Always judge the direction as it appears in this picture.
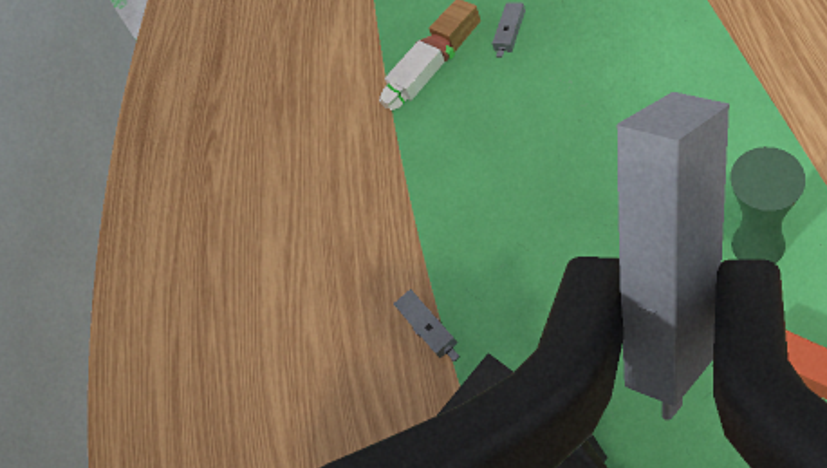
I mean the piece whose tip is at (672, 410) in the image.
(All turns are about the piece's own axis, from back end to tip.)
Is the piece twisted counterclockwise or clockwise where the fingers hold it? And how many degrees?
24.8 degrees clockwise
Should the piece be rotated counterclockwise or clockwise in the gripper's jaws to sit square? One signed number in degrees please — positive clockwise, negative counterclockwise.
-24.8
